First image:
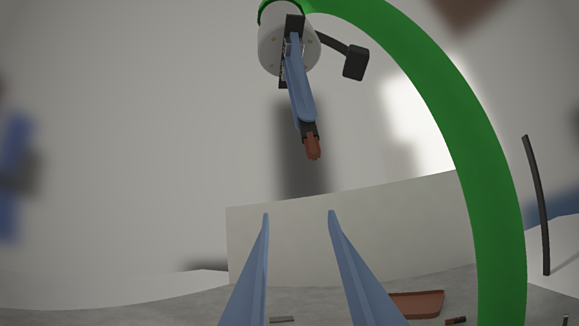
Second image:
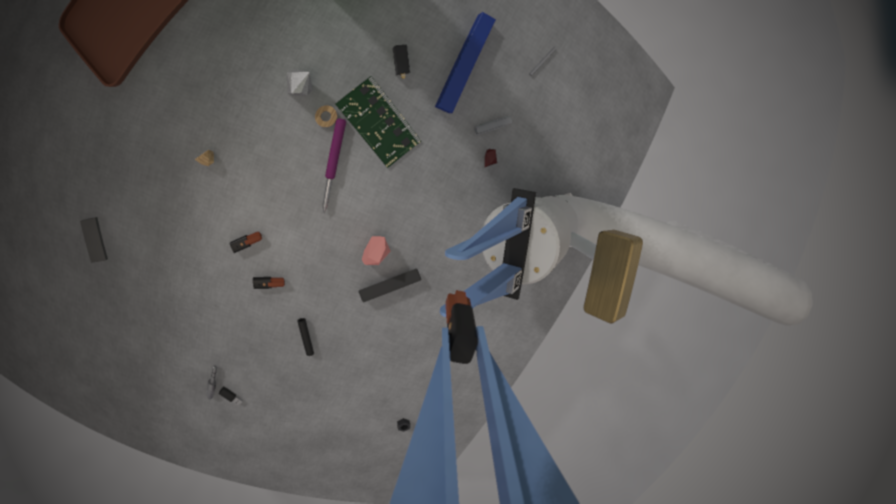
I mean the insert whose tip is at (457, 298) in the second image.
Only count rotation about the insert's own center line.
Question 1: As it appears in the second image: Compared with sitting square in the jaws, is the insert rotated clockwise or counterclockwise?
Clockwise
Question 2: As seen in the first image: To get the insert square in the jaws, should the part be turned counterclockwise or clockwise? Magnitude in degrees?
Clockwise, 16°
